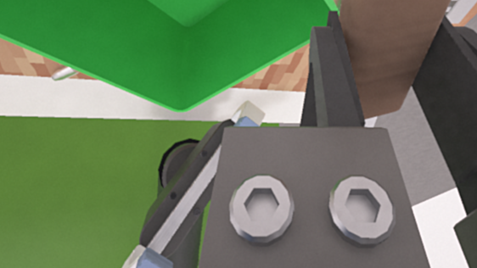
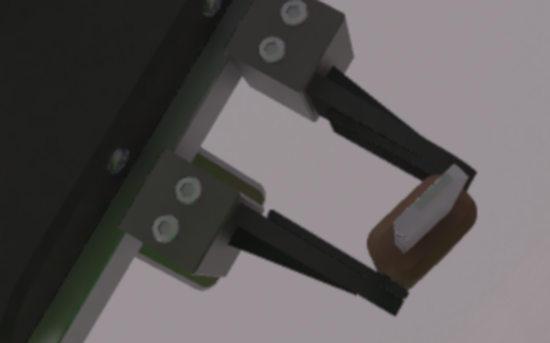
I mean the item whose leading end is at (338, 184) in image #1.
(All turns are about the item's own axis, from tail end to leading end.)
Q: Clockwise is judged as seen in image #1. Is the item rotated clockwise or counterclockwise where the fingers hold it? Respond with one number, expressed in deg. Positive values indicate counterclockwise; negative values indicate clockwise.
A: 16.2
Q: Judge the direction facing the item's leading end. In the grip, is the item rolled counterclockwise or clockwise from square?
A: clockwise
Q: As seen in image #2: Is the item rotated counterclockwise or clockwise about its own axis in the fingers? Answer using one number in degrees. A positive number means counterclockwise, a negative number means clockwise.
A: -16.2
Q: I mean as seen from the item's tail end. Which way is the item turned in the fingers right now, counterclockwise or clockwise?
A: counterclockwise
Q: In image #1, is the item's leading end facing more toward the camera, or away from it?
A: away
